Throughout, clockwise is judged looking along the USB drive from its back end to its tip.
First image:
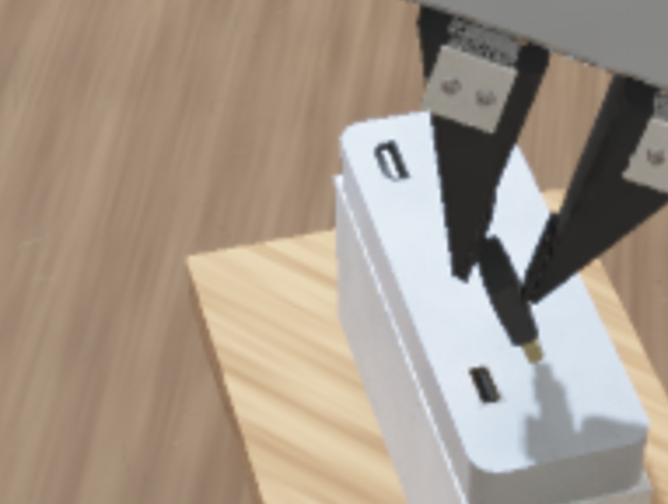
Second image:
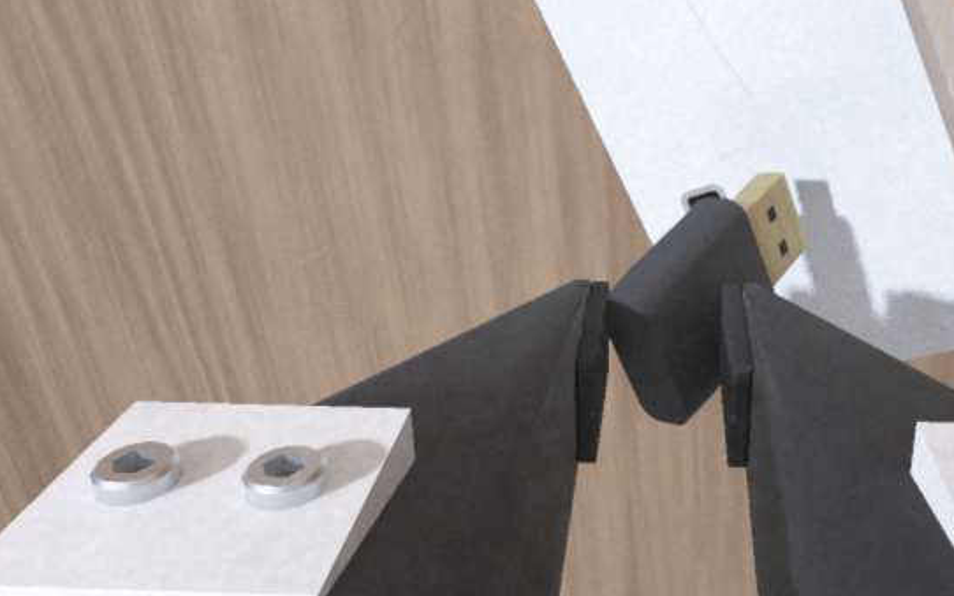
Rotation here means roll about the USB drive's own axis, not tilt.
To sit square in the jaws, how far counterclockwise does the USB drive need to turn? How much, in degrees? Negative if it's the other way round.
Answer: -25
